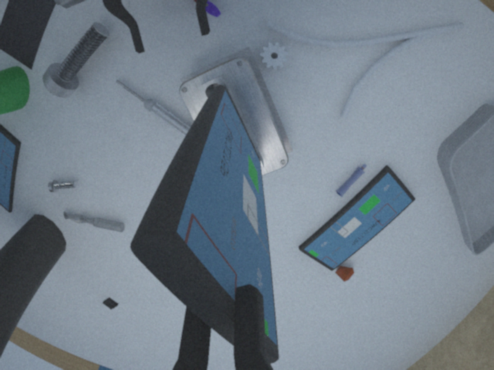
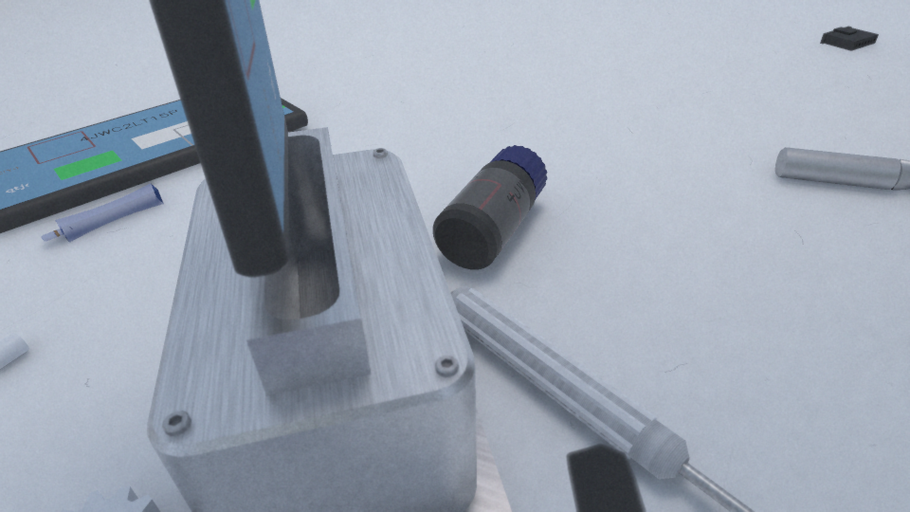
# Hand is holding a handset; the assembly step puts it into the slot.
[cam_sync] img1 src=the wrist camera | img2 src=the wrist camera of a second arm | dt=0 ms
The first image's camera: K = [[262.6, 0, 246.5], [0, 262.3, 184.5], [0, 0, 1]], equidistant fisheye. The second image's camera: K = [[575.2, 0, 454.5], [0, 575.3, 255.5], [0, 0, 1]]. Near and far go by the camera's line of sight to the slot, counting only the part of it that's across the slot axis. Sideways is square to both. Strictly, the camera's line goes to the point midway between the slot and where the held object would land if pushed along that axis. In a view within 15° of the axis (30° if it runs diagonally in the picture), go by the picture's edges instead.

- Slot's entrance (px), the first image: (232, 128)
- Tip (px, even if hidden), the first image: (238, 127)
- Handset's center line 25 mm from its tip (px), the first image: (236, 141)
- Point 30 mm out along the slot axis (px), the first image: (228, 142)
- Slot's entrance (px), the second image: (297, 206)
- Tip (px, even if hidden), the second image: (267, 189)
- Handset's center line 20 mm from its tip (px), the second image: (242, 89)
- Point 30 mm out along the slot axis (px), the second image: (262, 60)
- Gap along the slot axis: 4.9 mm
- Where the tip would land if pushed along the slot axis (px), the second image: (273, 210)
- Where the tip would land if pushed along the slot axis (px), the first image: (238, 125)
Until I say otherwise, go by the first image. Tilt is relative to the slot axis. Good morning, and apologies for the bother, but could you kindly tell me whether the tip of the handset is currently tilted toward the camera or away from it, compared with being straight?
Toward
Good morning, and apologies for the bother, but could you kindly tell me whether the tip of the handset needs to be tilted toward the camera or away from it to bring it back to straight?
Away
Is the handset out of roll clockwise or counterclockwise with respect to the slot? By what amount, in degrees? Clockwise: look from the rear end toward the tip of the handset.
0°
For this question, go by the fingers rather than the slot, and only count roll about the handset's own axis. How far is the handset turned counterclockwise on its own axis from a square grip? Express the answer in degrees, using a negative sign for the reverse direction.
0
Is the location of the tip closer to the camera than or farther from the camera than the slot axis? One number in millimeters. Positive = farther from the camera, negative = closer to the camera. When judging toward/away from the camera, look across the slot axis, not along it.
-3.0
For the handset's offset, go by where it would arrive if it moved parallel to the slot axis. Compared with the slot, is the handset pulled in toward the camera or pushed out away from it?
Pulled in
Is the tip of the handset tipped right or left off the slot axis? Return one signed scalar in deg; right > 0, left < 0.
-3
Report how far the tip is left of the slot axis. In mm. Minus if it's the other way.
-3.7
